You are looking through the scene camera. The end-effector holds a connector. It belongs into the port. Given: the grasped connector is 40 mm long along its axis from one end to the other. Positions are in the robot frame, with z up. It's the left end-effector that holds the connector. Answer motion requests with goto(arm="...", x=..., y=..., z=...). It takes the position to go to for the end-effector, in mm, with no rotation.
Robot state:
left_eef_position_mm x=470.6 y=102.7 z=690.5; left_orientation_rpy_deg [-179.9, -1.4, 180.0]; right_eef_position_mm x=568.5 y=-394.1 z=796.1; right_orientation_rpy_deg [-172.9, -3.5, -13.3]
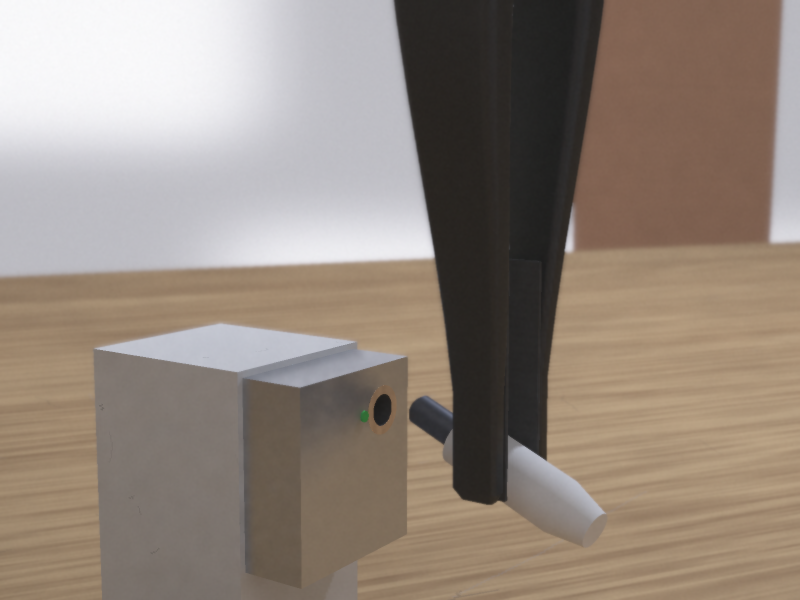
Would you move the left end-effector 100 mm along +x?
goto(arm="left", x=570.6, y=102.7, z=690.5)
